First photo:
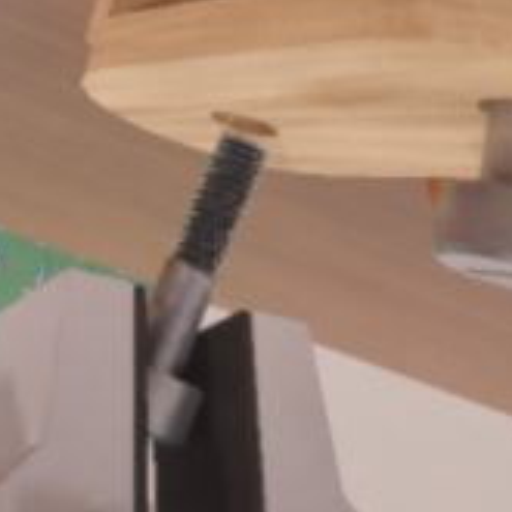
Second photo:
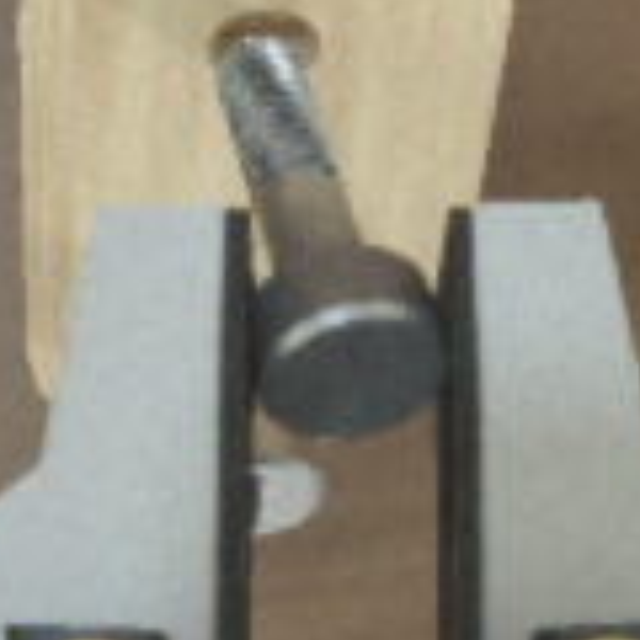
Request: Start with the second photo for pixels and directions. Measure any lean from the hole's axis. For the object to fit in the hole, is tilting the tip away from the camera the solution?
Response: No
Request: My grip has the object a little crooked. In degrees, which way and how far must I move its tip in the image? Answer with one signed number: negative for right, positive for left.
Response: -7°
